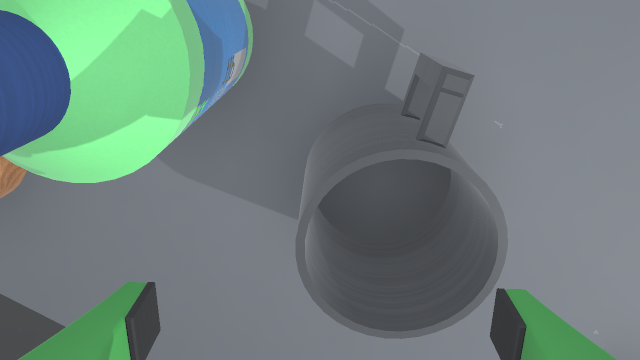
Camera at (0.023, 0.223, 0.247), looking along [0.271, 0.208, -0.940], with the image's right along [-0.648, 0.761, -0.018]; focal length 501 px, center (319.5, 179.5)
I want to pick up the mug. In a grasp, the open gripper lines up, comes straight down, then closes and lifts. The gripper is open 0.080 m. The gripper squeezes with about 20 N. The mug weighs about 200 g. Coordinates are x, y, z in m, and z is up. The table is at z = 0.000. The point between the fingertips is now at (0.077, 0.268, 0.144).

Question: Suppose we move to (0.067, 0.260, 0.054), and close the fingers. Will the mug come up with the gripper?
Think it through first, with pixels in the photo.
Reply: Open fingertips: (230, 148) and (430, 151)
Their height above the table: 0.054 m
Way in: a finger hits the mug at (446, 157).
Answer: No
